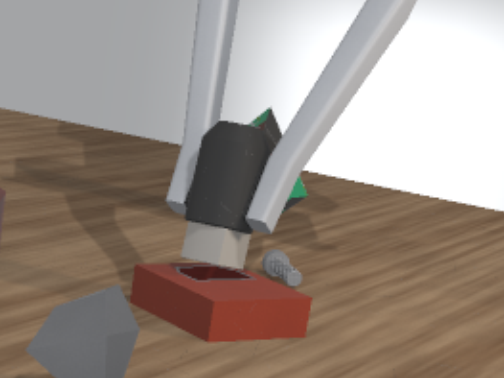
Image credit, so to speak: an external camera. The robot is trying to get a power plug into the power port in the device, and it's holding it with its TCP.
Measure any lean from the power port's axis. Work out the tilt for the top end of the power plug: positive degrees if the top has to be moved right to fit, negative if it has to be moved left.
-3.9°

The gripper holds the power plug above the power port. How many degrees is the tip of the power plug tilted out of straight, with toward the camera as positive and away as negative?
+11.4°

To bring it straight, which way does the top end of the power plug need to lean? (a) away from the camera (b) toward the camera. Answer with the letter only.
b
